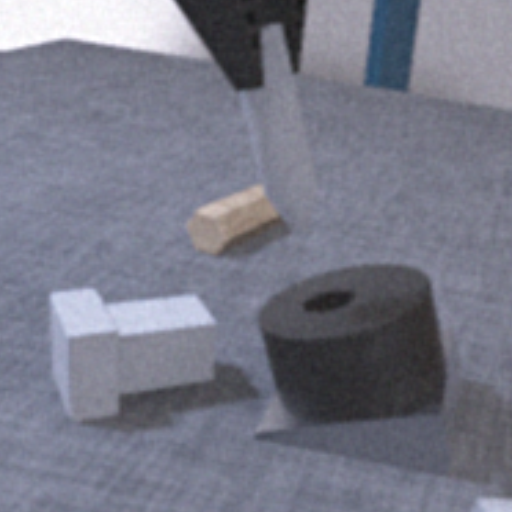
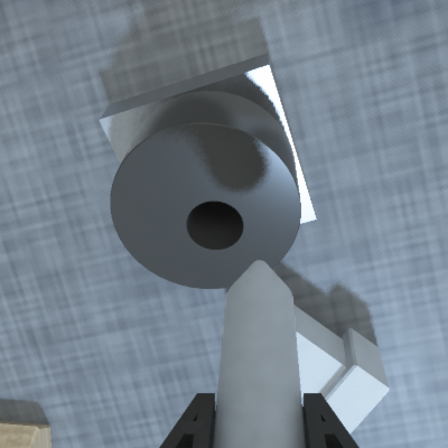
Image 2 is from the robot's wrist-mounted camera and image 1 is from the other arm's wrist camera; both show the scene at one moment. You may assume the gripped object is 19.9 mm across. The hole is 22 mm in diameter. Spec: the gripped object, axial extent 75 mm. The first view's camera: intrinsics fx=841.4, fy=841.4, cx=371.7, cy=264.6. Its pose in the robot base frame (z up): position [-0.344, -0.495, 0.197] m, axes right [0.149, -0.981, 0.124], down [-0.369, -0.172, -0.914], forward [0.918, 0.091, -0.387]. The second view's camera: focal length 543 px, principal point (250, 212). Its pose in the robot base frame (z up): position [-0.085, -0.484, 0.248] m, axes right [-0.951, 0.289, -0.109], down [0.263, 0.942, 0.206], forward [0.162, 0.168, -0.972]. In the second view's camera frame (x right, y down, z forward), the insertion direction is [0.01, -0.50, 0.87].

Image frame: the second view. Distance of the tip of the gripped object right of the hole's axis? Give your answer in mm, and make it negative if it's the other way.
16.4
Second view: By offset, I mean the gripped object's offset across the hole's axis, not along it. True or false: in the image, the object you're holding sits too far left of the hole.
False
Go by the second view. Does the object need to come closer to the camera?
No.
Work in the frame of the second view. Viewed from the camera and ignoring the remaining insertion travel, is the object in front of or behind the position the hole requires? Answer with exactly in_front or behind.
in_front
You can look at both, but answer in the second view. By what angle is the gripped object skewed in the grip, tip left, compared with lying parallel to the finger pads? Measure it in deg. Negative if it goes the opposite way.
-0.3
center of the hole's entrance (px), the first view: (328, 300)
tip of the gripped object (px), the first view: (301, 233)
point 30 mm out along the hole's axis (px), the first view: (312, 232)
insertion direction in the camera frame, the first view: [0.20, 0.92, 0.34]
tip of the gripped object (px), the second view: (259, 266)
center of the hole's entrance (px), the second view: (215, 226)
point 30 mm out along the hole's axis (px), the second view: (208, 272)
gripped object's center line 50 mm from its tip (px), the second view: (259, 387)
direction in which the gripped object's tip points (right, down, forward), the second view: [0.01, -0.50, 0.87]
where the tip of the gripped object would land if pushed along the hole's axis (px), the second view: (259, 211)
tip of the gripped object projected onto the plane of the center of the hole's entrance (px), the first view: (322, 319)
